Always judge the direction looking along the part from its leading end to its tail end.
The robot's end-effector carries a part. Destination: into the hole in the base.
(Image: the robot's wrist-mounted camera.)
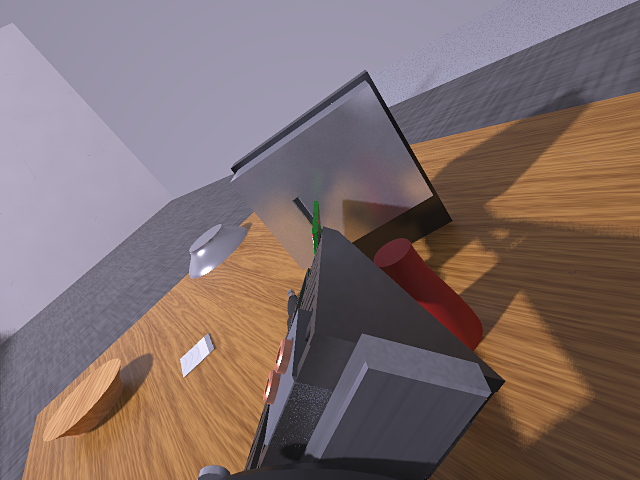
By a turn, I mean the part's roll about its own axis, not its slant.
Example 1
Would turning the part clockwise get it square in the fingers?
no

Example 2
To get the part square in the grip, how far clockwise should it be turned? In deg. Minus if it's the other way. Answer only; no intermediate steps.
-22.8
